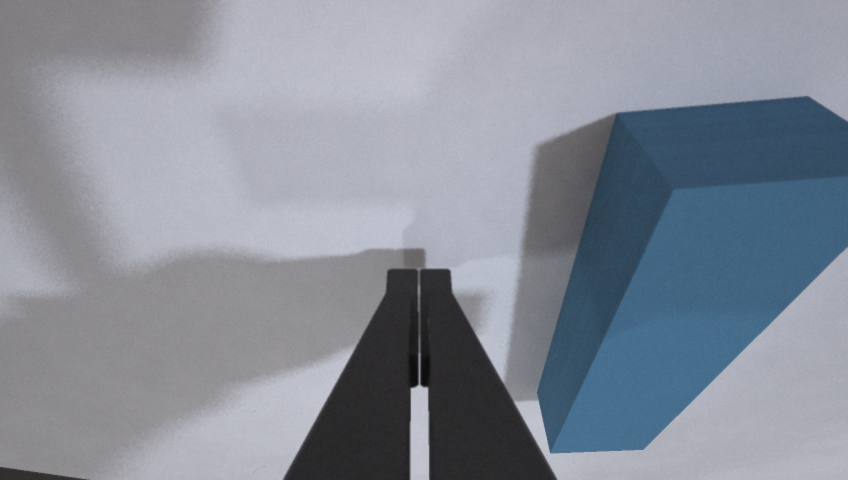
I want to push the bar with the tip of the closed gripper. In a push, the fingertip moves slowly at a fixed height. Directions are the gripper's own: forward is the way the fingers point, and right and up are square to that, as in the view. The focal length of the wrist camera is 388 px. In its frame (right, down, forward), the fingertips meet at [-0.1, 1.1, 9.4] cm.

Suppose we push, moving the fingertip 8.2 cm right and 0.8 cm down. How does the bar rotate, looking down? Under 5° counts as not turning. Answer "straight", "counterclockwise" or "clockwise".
clockwise

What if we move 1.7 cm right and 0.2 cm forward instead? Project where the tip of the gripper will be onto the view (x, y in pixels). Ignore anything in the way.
[486, 278]

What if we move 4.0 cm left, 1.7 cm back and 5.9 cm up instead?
[18, 63]

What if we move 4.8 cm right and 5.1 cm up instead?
[732, 78]

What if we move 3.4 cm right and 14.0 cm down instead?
[487, 457]
